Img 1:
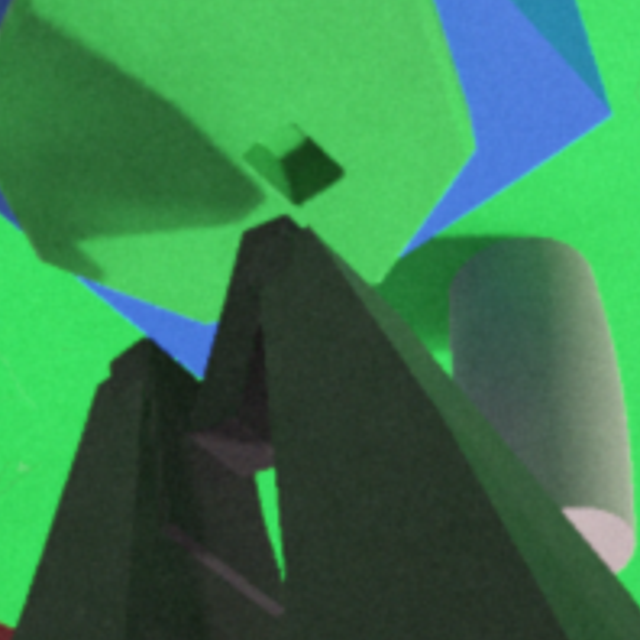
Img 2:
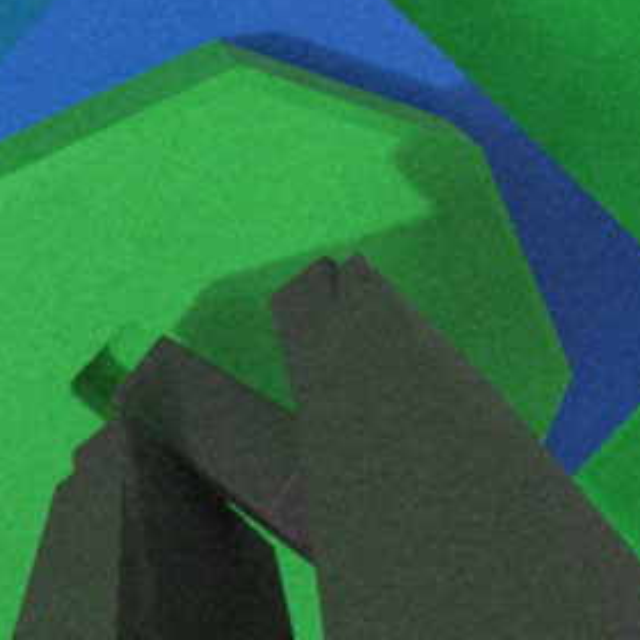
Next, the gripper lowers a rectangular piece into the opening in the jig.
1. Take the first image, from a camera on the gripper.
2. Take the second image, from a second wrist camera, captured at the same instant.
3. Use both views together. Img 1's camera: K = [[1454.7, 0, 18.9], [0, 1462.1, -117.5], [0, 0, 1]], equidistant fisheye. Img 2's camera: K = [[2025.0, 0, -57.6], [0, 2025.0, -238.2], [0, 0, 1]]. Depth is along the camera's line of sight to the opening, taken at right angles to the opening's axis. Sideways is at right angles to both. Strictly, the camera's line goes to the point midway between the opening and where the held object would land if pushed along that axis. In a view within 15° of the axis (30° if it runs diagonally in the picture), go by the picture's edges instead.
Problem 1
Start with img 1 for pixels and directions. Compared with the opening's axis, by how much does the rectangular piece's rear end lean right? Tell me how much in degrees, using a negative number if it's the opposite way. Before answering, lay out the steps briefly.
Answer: Tip at (288, 244)
30 mm back along its center line: (237, 448)
If it were straight, that would be at (285, 426)
The difference has a component of 48.3 px left
At about 9.28 px/mm, that's 48.3 / 9.28 = 5.2 mm
Its rear end leans asin(5.2 / 30) = 10° that way, so its tip points right
=> -10
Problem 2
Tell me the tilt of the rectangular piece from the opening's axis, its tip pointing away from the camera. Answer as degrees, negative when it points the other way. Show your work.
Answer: If it were straight, the rectangular piece would be seen about 41° from end-on
It's seen about 50° from end-on
Its rear end leans 50 - 41 = 9° away from the camera, so its tip points towards the camera
=> -9
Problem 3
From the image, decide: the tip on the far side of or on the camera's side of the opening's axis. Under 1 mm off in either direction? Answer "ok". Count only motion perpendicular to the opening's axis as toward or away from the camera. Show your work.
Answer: Img 1: tip at (288, 244), opening at (293, 165)
Img 2: tip at (172, 400), opening at (142, 390)
Let g be the gap along the axis, d the offset away from img 1's camera, and s the offset to the right in img 1
s ≈ -0.5 mm
In img 1 it looks 9.5 mm out along the axis: 0.61 g + 0.79 d = 9.5
In img 2 it looks 1.9 mm out along the axis: 0.49 g - 0.82 d - 0.31 s = 1.9
Solving: g = 10.3 mm, d = 4.0 mm
=> Far side
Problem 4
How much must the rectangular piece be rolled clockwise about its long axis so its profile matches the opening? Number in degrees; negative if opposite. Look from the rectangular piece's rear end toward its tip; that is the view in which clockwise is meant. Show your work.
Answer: Across its tip, its midline runs from (263, 220) to (312, 266)
Matched to the opening, that would run from (262, 221) to (314, 266)
So it's rolled about 2° clockwise
=> -2
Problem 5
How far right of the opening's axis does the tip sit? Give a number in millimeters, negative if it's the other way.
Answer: -0.5
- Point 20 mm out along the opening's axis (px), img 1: (293, 271)
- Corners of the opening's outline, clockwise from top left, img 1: (238, 157), (290, 120), (347, 174), (295, 209)
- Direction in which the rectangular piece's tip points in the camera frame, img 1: [0.30, -0.58, 0.76]
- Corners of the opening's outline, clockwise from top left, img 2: (132, 319), (216, 393), (152, 460), (67, 387)
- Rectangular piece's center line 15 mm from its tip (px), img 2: (248, 452)
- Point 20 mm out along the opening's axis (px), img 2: (200, 501)
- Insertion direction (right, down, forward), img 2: [-0.14, -0.15, 0.98]
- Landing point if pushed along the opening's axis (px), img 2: (144, 348)
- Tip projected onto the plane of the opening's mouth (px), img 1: (288, 191)
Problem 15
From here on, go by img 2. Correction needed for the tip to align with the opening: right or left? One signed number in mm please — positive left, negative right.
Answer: 2.0
